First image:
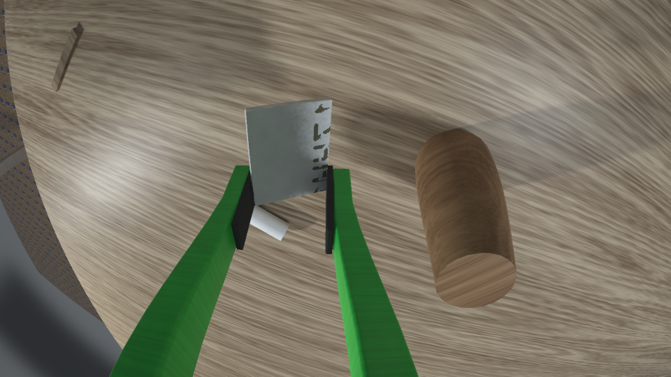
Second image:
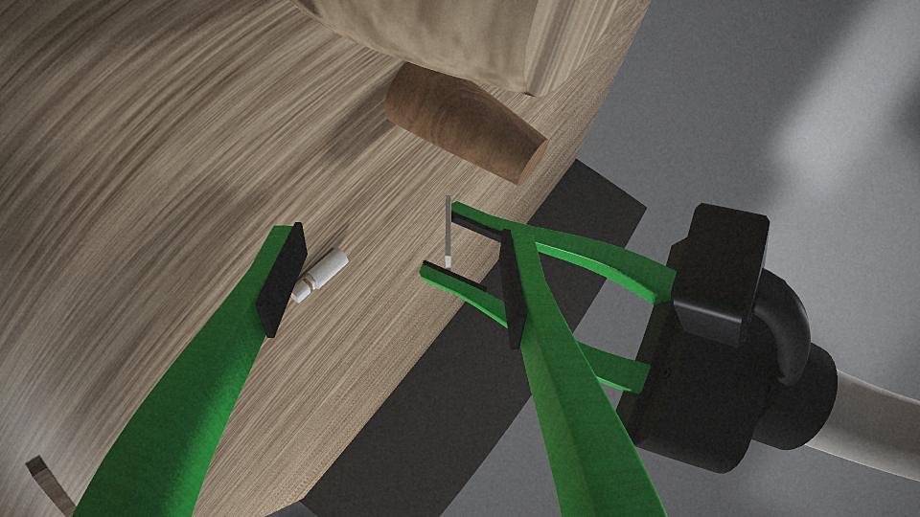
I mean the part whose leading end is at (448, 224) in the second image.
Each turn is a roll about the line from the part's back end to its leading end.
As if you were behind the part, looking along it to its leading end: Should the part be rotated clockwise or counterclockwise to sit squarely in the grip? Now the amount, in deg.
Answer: Counterclockwise, 24°
